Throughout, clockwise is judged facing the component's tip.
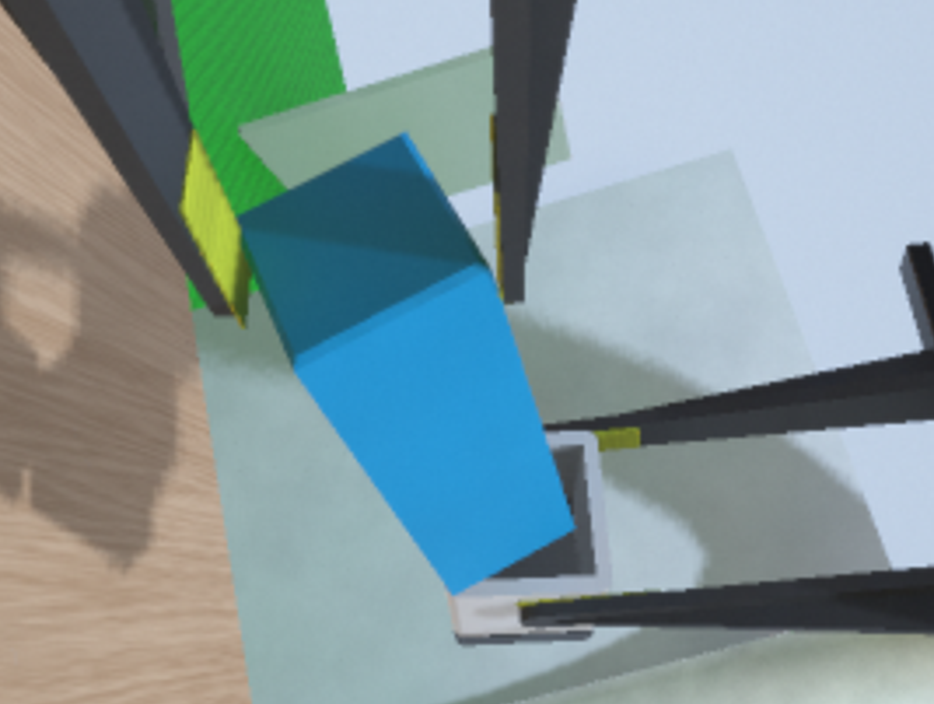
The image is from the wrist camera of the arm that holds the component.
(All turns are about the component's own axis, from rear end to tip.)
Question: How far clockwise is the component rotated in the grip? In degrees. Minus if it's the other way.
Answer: +24.4
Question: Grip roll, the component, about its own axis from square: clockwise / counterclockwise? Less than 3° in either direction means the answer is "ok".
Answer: Clockwise
